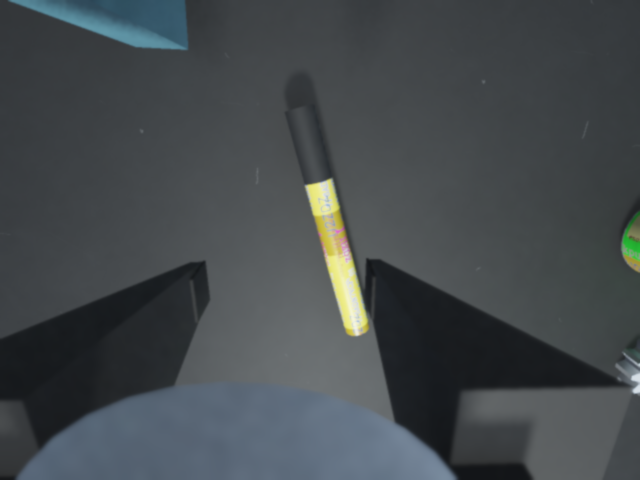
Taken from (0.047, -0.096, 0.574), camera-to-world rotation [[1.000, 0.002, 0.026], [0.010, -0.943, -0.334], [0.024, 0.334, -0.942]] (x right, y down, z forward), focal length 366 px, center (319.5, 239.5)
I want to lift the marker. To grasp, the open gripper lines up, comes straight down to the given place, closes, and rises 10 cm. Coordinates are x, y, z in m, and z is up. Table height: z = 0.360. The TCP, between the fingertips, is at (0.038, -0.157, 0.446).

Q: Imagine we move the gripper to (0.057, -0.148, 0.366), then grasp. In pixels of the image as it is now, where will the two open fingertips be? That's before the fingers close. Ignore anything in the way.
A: (275, 205) and (378, 204)

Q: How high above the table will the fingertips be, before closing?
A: 0.006 m

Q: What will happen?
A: It's held firmly, and lifts cleanly.

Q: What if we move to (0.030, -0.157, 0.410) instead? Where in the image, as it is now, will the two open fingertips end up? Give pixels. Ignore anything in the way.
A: (209, 246) and (335, 244)

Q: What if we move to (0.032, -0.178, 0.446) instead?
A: (197, 328) and (346, 325)

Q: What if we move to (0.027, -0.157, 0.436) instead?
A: (187, 269) and (334, 267)
